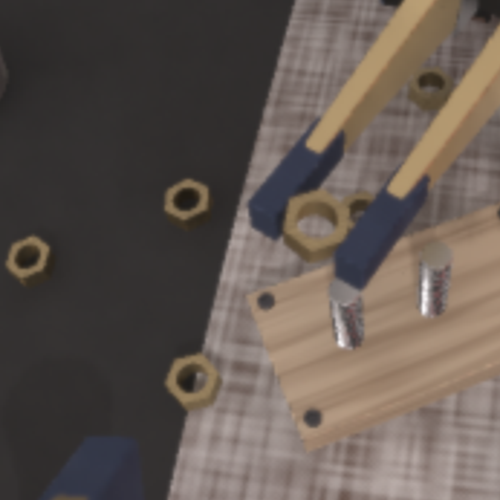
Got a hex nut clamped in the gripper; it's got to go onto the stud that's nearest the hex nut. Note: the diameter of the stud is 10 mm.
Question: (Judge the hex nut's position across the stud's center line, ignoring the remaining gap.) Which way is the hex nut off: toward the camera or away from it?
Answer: Away from the camera, 4.5 mm.
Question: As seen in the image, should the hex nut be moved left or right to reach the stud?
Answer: Right
